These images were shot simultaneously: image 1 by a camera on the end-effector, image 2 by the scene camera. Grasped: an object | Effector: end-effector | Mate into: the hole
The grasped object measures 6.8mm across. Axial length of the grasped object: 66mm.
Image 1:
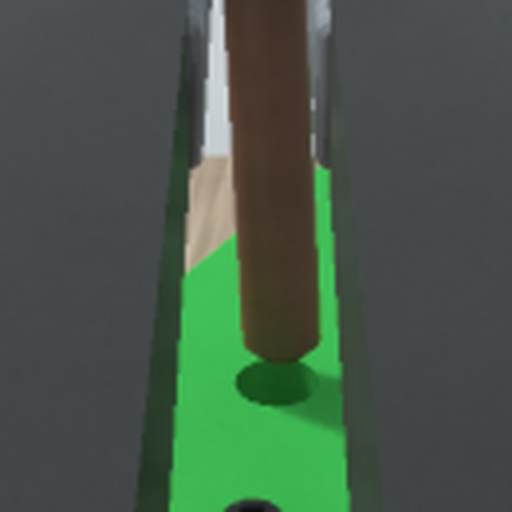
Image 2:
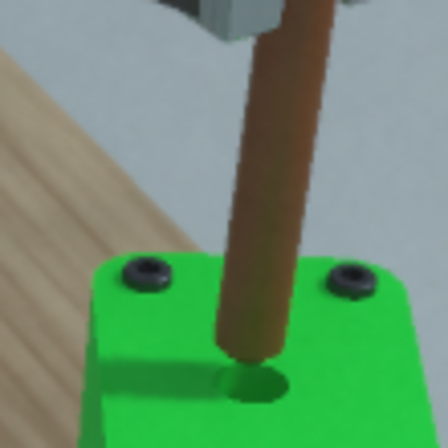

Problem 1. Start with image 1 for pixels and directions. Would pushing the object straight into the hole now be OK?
Yes. It's lined up and straight, so slide it straight in.
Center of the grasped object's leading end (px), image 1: (282, 349)
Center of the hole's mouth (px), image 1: (277, 381)
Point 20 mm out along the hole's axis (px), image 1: (273, 171)
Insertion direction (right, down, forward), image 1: [0.02, 0.96, 0.28]
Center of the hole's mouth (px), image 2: (251, 383)
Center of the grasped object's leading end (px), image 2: (247, 352)
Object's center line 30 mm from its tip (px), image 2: (287, 75)
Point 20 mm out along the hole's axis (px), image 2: (271, 204)
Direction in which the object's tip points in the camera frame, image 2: [-0.02, 0.83, 0.55]
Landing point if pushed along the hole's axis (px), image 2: (243, 381)
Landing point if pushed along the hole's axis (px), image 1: (282, 385)

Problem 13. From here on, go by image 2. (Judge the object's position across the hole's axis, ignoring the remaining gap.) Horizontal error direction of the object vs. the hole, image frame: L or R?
L

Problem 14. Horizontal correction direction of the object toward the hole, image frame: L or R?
R
